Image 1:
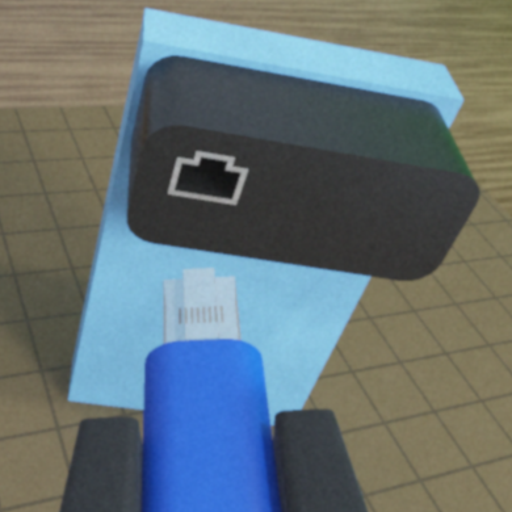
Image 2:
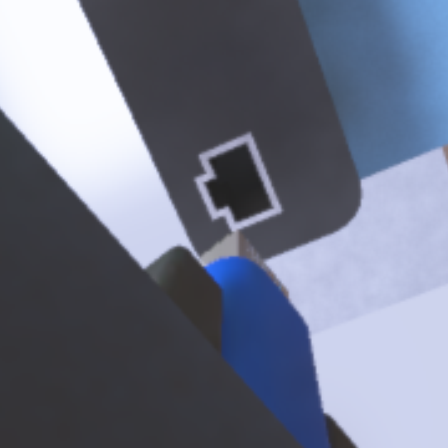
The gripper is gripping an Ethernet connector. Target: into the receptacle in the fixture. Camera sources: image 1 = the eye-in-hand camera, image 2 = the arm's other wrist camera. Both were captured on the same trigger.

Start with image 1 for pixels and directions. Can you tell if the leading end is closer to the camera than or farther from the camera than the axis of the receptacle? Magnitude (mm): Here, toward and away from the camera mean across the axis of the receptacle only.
Closer, 2 mm
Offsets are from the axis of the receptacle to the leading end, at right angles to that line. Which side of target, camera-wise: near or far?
Near.
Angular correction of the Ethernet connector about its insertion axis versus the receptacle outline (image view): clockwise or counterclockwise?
clockwise
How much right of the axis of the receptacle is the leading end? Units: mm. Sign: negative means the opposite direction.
-3
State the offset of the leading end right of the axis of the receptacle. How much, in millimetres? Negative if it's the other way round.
-3
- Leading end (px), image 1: (199,291)
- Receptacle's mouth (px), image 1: (207,181)
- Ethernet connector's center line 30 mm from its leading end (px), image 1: (208,452)
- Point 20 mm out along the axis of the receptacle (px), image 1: (212,250)
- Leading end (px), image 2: (244,273)
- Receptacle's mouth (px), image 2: (241,183)
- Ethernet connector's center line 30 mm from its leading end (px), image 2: (248,377)
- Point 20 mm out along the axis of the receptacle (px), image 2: (242,223)
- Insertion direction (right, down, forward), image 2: [0.00, -0.53, 0.85]
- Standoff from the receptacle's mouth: 32 mm
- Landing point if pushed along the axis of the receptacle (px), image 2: (241,202)
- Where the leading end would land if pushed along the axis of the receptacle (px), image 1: (193,174)
